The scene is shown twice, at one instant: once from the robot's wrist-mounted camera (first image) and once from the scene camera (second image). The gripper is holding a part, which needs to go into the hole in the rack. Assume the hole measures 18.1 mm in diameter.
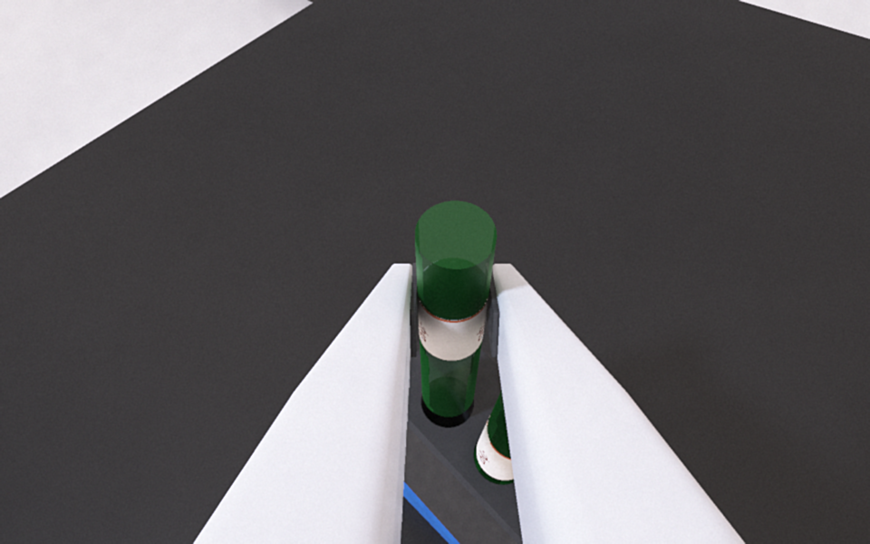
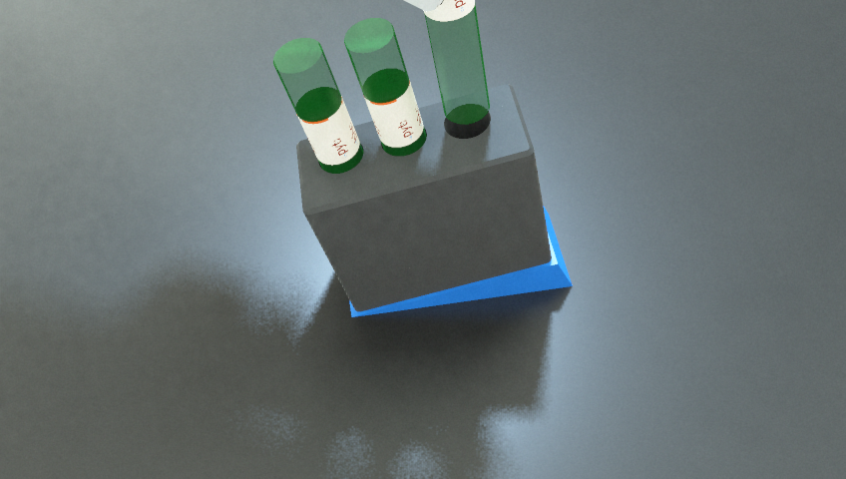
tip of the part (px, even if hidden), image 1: (448, 392)
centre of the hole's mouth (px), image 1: (447, 401)
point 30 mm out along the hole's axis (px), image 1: (456, 367)
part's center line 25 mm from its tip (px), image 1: (449, 362)
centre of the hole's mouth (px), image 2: (467, 121)
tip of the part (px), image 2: (467, 110)
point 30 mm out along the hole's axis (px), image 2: (452, 63)
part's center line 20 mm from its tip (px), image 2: (460, 68)
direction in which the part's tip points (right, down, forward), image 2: [0.17, 0.63, 0.76]
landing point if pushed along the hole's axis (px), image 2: (469, 121)
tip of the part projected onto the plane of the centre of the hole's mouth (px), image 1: (446, 398)
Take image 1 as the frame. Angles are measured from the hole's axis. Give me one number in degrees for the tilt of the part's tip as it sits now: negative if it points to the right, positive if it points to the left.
-4°
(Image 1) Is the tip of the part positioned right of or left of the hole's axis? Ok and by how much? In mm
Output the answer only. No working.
1 mm left
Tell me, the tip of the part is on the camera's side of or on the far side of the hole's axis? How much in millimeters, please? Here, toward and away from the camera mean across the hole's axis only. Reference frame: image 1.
1 mm to the far side
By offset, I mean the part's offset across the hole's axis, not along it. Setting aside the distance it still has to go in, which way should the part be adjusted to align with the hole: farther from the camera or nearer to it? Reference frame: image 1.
Nearer
